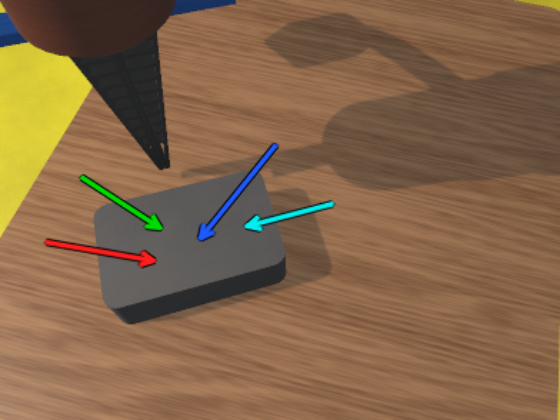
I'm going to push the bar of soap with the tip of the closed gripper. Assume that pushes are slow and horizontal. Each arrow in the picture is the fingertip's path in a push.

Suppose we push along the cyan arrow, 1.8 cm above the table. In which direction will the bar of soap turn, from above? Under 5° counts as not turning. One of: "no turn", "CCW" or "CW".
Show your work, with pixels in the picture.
The push goes from (331, 204) to (247, 226).
In the picture, it goes mostly left.
The center of mass is at (192, 244). Projected to the push's height, it's at (191, 240).
The push's line passes through the center of mass.
Pushing left, through the center of mass, slides it with almost no turn.
Answer: no turn
